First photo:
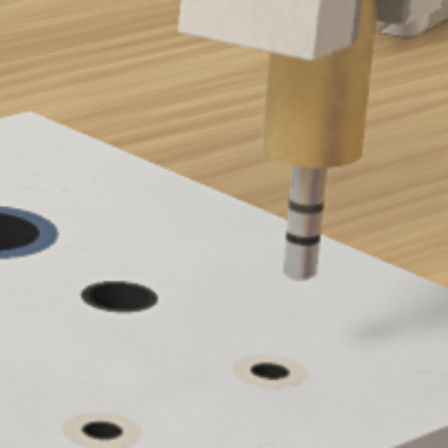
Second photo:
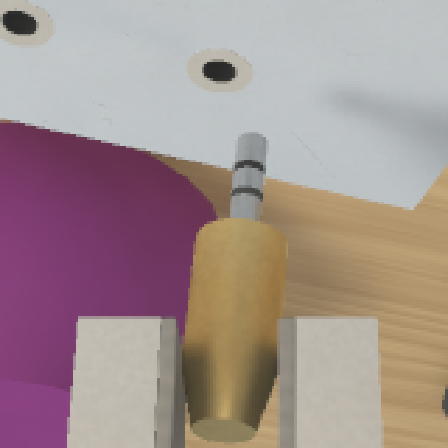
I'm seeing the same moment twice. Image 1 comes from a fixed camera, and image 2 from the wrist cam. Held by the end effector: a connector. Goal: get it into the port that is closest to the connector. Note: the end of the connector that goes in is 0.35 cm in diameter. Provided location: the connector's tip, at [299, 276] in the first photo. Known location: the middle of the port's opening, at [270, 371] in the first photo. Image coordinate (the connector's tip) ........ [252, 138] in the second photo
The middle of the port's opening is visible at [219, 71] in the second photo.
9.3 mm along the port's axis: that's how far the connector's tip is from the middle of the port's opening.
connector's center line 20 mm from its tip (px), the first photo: [316, 93]
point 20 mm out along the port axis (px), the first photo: [287, 192]
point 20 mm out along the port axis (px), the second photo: [203, 215]
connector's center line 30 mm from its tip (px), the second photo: [228, 377]
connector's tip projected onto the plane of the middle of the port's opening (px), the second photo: [258, 73]
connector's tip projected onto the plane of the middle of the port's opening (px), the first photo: [291, 356]
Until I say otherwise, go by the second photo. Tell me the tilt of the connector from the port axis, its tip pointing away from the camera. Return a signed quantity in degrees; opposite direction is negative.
0
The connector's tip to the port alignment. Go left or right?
left
